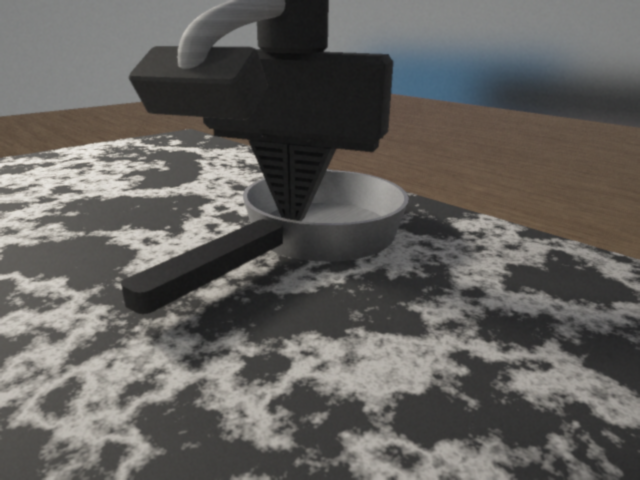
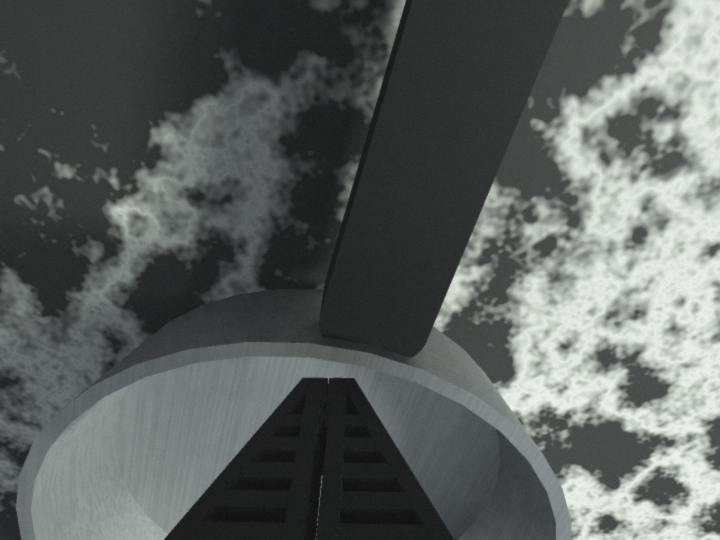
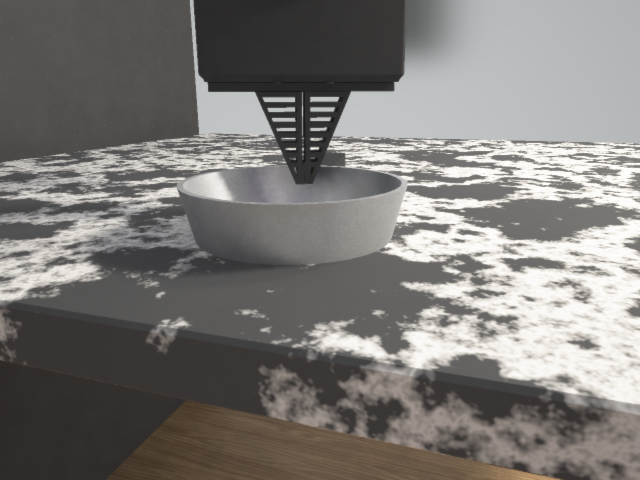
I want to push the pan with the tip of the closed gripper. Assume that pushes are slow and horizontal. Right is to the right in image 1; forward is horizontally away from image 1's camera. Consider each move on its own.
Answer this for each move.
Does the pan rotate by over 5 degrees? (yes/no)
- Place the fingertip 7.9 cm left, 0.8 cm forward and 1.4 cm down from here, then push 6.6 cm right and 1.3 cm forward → no
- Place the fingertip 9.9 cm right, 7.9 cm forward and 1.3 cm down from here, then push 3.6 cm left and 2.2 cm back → no
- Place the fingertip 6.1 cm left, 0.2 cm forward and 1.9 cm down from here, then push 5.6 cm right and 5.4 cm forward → yes
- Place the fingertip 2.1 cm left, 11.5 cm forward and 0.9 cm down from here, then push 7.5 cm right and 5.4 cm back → yes
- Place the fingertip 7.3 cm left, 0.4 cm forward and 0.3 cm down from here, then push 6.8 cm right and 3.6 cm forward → yes
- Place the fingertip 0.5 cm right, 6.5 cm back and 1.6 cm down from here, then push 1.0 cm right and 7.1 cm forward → no
